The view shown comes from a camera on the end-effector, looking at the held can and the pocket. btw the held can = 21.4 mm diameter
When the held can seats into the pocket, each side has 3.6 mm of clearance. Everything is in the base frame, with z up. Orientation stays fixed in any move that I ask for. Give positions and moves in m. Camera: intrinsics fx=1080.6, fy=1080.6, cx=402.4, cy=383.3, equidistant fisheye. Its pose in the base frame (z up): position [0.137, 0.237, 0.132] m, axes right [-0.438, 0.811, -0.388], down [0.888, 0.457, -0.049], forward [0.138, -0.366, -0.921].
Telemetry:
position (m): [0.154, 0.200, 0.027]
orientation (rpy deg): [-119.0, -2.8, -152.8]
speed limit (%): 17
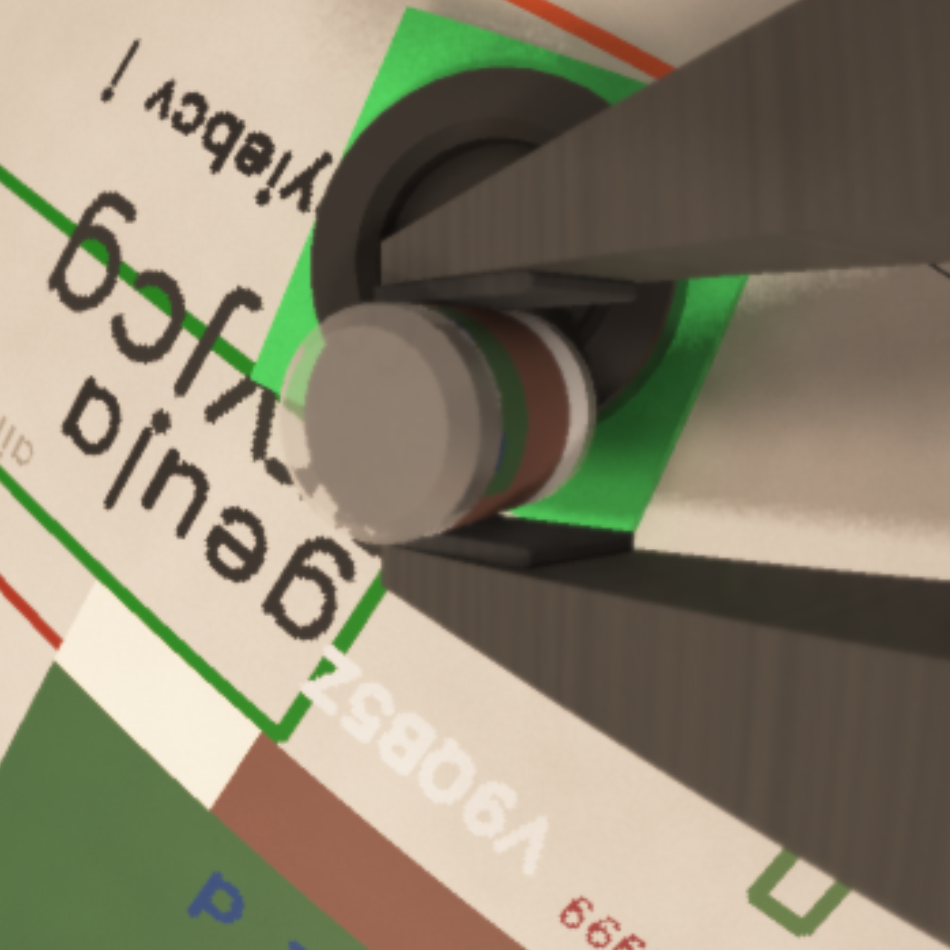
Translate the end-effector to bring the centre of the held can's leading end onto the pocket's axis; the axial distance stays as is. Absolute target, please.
[0.140, 0.188, 0.027]
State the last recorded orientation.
[-119.0, -2.8, -152.8]
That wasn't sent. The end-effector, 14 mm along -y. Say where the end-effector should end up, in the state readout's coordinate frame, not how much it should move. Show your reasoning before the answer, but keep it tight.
Now at [0.154, 0.200, 0.027]
Move by [0.000, -0.014, 0.000]
x: 0.154 + 0.000 = 0.154
y: 0.200 - 0.014 = 0.186
z: 0.027 + 0.000 = 0.027
=> [0.154, 0.186, 0.027]
